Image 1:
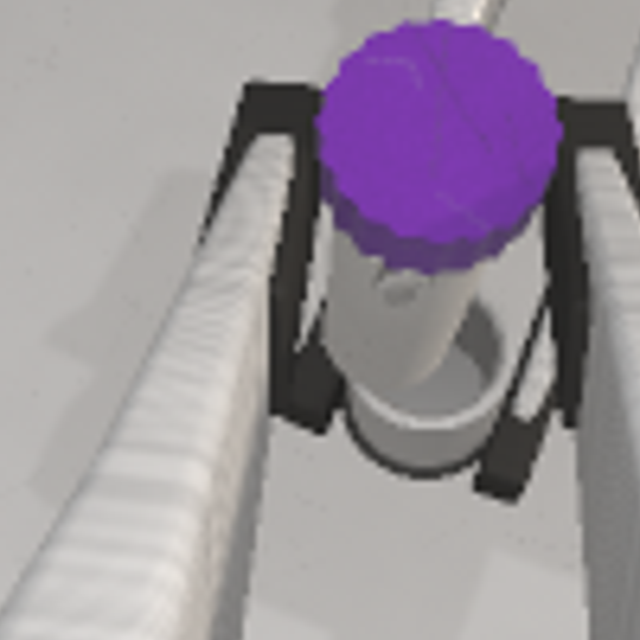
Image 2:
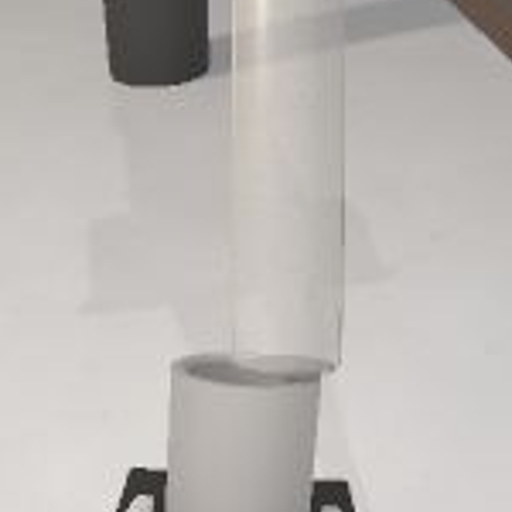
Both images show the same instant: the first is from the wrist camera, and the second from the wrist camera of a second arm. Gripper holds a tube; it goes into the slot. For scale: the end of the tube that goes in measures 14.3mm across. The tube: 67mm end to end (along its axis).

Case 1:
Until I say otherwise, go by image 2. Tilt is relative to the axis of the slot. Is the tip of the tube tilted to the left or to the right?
The tip is tilted to the right.
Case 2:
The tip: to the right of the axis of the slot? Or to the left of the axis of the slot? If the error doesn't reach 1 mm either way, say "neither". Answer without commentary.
Right
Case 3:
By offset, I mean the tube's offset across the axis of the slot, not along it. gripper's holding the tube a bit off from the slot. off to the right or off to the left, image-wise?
to the right
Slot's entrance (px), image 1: (430, 347)
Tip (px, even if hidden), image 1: (386, 332)
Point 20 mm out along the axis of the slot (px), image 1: (434, 305)
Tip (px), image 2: (286, 366)
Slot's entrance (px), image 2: (246, 368)
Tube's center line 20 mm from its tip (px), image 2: (288, 213)
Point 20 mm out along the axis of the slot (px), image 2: (256, 215)
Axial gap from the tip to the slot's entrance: 0.6 mm
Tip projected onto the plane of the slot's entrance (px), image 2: (286, 370)
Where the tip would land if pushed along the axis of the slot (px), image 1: (386, 333)
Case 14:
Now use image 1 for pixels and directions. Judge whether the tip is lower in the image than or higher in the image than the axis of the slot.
Higher
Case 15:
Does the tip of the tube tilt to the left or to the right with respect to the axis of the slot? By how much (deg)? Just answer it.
4° left
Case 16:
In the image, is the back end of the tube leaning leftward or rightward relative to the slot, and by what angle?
Rightward, 4°
